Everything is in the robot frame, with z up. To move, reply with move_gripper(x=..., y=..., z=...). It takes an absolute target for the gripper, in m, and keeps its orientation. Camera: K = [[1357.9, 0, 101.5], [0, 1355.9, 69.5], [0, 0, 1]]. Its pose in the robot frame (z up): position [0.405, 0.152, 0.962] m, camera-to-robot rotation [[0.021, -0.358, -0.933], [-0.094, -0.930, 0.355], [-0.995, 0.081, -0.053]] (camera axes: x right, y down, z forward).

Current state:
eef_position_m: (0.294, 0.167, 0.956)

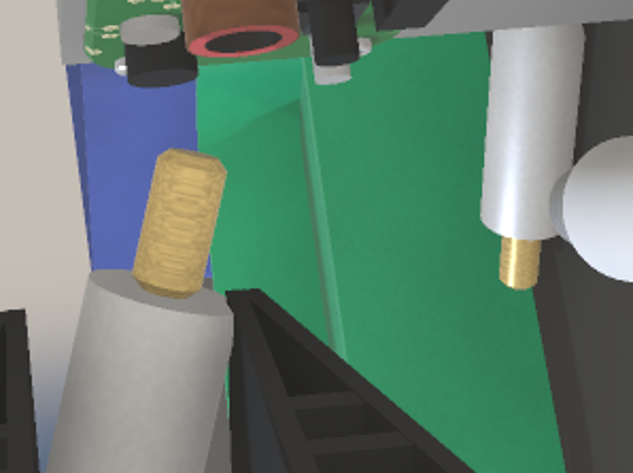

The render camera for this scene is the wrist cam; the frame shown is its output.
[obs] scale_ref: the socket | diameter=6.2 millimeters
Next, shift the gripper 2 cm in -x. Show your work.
Now at (0.294, 0.167, 0.956)
Move by (-0.020, 0.000, 0.000)
x: 0.294 - 0.020 = 0.274
y: 0.167 + 0.000 = 0.167
z: 0.956 + 0.000 = 0.956
Answer: move_gripper(x=0.274, y=0.167, z=0.956)

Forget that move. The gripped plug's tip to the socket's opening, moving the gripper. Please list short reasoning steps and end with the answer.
Now at (0.294, 0.167, 0.956)
Move by (0.002, 0.008, -0.005)
x: 0.294 + 0.002 = 0.296
y: 0.167 + 0.008 = 0.175
z: 0.956 - 0.005 = 0.951
Answer: move_gripper(x=0.296, y=0.175, z=0.951)
